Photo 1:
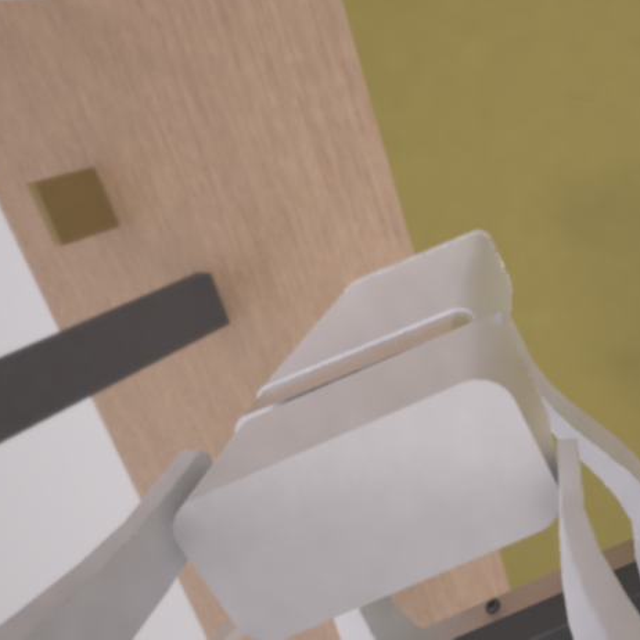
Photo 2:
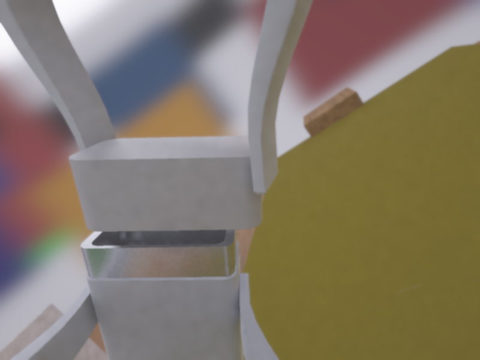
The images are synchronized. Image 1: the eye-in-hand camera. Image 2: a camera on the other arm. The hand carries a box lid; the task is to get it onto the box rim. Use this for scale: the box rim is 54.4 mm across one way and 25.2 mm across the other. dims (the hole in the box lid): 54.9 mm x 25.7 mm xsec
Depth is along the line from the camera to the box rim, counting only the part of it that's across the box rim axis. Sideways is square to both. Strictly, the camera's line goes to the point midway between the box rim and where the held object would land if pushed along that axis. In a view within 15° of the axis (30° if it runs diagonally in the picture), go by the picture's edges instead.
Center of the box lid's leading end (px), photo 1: [394, 432]
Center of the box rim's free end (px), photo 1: [371, 424]
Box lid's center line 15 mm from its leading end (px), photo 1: [380, 480]
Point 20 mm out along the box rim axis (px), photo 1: [346, 481]
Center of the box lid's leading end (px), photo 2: [180, 209]
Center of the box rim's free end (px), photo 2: [164, 229]
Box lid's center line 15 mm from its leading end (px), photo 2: [176, 171]
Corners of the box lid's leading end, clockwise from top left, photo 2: [79, 232], [119, 194], [258, 192], [263, 229]
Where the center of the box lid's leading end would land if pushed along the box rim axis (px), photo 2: [183, 228]
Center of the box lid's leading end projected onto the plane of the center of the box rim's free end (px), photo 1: [402, 412]

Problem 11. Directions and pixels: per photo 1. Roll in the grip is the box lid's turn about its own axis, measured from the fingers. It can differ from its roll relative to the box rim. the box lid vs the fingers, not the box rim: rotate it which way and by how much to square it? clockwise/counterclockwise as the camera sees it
clockwise, 22°

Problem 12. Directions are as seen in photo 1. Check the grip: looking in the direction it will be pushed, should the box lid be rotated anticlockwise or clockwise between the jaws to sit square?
It should be rotated clockwise between the jaws.

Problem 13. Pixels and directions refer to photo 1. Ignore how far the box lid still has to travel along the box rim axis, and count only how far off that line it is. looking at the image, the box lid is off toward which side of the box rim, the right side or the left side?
the right side

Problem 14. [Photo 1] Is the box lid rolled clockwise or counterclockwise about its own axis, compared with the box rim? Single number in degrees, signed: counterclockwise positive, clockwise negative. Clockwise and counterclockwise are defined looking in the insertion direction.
1

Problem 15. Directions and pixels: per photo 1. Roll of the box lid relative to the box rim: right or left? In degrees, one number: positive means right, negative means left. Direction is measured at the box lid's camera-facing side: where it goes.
-1

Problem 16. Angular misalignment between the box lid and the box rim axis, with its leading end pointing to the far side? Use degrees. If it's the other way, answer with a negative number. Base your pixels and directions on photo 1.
-1

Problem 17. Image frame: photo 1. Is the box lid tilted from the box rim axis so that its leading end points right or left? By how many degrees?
2° left

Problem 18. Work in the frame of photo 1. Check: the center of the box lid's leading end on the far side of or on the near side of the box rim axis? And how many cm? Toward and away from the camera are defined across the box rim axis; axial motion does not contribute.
0.5 cm to the near side
